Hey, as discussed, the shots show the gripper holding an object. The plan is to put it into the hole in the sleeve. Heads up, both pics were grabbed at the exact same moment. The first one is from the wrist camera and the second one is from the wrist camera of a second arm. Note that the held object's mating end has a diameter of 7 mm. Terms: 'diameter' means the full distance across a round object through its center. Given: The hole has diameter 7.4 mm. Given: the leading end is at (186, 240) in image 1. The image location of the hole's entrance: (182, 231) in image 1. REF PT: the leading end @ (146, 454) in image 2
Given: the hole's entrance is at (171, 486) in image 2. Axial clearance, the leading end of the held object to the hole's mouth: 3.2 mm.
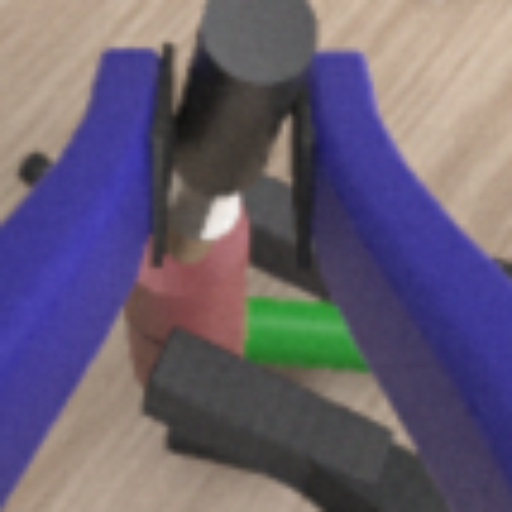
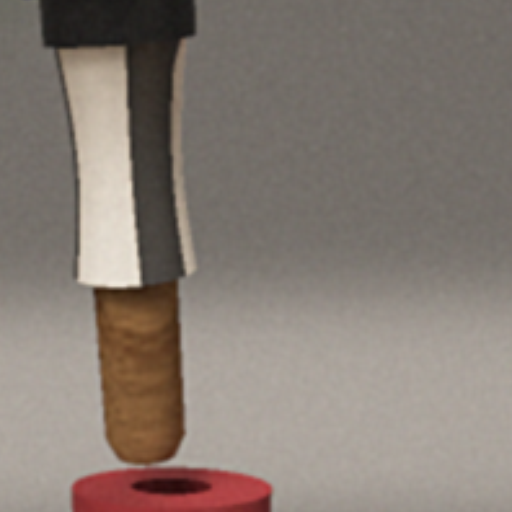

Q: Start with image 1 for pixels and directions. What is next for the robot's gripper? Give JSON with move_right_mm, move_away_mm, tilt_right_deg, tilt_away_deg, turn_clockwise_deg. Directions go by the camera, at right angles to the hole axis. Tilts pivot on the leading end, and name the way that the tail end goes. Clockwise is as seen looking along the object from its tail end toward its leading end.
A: {"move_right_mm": -0.5, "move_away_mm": 2.8, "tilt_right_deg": -7, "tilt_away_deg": 8, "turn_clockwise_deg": 0}
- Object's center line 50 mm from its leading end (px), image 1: (239, 87)
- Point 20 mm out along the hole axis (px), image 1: (179, 159)
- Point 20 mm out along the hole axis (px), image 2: (175, 251)
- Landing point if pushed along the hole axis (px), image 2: (146, 489)
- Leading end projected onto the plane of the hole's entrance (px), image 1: (186, 250)

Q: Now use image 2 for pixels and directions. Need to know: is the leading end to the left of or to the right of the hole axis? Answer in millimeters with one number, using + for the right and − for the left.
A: -2.3

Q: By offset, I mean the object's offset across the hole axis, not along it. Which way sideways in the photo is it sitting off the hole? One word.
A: left
